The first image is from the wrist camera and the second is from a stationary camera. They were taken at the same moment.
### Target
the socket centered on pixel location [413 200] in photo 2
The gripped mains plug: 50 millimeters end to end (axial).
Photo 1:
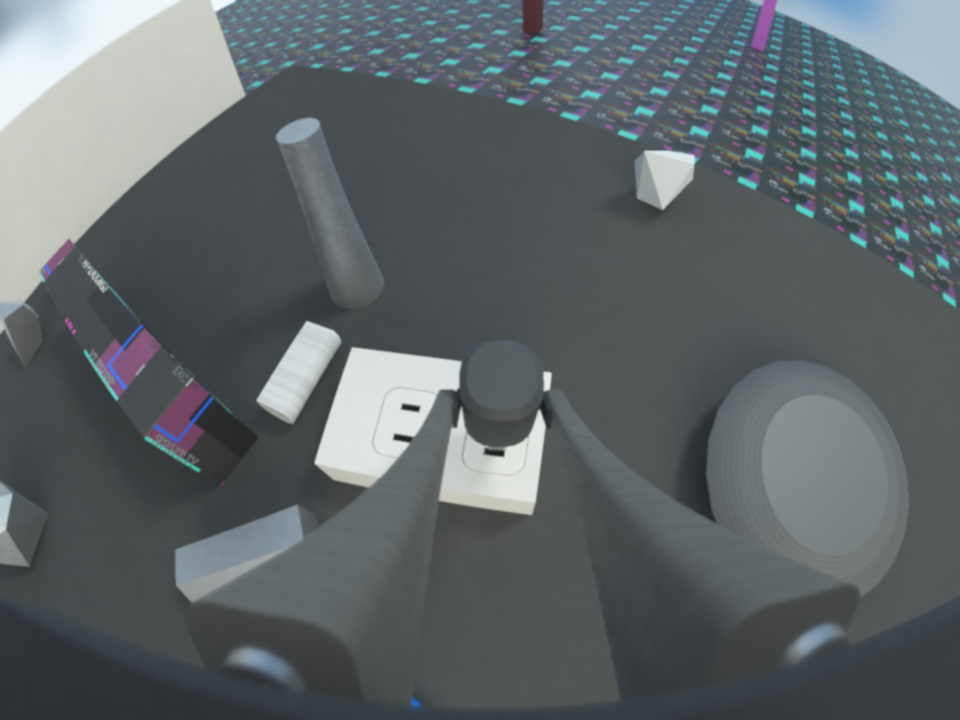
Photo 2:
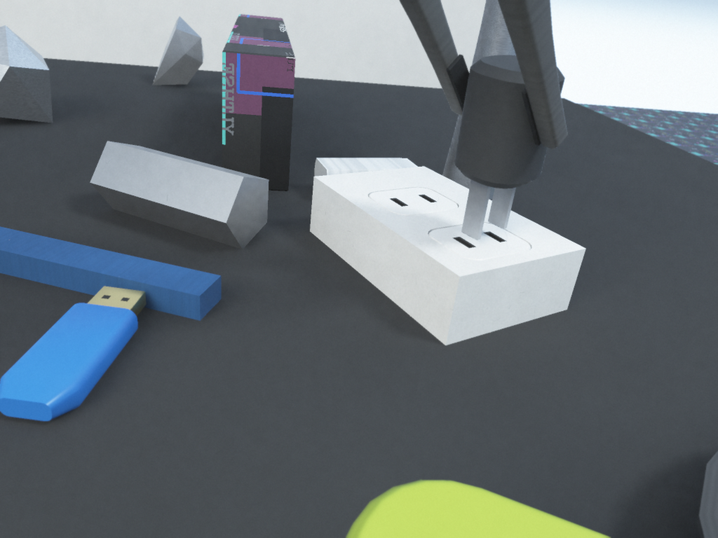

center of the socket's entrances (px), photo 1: [406, 422]
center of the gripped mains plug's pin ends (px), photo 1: [497, 431]
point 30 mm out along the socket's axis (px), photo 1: [389, 387]
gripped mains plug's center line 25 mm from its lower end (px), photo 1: [499, 407]
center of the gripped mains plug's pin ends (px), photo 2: [484, 230]
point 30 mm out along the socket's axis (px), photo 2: [426, 114]
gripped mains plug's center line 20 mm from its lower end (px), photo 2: [496, 170]
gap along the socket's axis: 0.0027 m
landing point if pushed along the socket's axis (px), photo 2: [482, 238]
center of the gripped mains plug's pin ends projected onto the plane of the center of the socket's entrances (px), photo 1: [497, 433]
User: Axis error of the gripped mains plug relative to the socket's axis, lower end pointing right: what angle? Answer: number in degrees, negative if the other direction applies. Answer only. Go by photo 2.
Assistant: 1
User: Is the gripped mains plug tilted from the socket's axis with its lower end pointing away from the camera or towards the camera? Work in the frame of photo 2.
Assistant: away
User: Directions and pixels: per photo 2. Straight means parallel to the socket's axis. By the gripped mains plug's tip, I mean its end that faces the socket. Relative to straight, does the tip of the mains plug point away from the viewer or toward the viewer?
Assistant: away
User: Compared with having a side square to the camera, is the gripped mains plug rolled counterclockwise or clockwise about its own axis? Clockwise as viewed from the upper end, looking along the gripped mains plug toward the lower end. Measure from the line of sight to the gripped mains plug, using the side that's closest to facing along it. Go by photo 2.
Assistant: clockwise
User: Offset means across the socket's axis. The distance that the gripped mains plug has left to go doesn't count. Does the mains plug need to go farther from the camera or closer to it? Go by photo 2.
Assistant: Farther from the camera, by 24.5 mm.
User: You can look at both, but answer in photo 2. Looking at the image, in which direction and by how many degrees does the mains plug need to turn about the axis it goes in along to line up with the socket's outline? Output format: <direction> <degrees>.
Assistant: clockwise 9
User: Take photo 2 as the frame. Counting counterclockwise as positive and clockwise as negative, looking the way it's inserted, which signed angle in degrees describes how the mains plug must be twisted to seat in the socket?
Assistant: -9°
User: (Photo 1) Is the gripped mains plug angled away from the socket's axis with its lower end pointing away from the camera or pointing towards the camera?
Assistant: away
